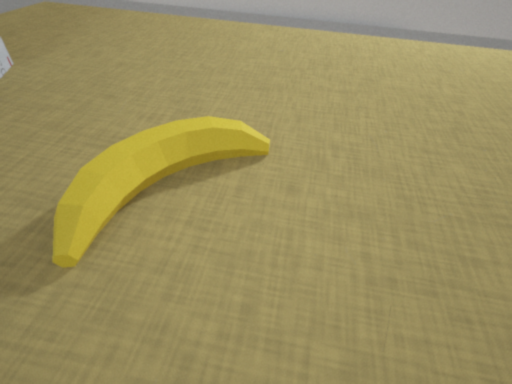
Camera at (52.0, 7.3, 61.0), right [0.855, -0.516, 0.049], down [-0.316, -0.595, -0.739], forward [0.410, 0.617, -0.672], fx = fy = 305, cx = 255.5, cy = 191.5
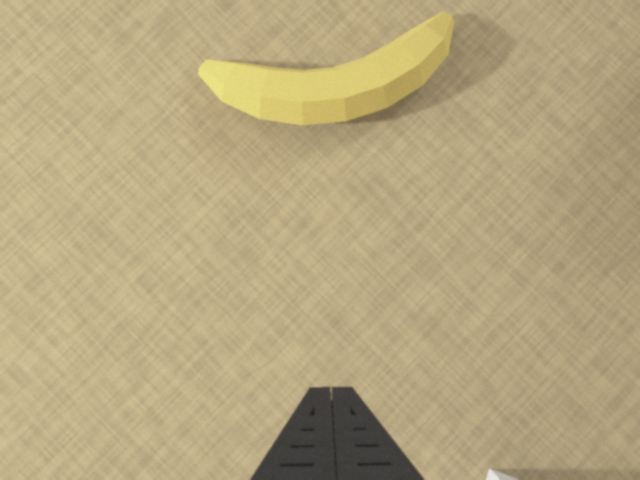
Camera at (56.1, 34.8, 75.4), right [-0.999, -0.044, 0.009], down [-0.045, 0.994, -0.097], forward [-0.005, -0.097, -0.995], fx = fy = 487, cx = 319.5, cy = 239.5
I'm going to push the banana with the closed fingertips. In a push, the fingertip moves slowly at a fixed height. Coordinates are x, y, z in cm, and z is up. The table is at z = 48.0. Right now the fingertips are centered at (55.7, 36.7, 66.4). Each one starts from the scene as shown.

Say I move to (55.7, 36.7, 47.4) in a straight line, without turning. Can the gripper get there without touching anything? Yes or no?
No

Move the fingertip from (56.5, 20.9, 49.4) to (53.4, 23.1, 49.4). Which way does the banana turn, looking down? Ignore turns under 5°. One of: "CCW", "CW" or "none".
CW

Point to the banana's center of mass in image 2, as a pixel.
(336, 80)
